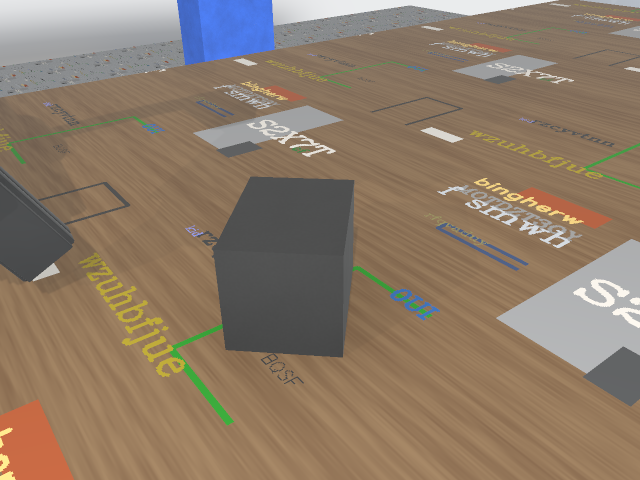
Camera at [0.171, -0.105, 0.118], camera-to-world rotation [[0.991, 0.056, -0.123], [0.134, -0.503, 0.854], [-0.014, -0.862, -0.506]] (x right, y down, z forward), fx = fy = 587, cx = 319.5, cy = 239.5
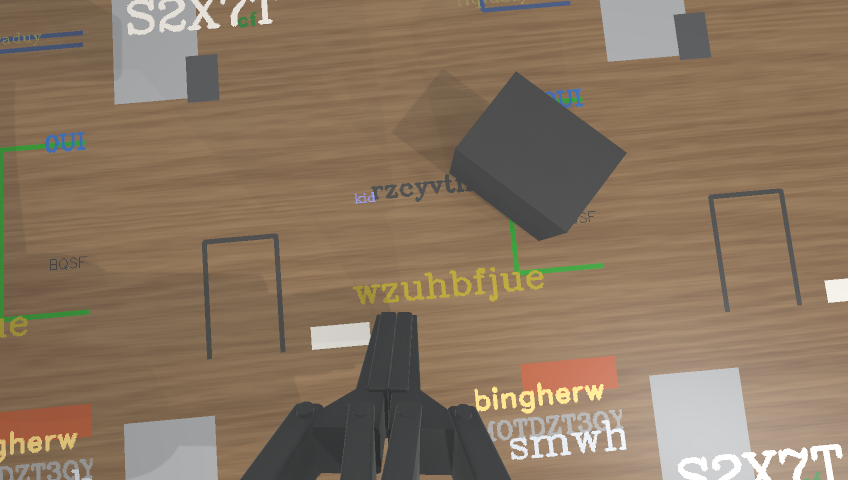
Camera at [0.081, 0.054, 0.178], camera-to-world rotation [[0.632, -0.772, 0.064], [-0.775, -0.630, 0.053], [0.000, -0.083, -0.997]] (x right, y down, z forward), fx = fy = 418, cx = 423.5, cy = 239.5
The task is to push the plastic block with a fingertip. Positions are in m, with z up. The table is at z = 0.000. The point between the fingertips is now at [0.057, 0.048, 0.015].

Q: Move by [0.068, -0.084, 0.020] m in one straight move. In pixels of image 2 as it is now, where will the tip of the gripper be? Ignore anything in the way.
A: [715, 342]

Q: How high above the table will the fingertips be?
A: 0.036 m

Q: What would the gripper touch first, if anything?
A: Nothing
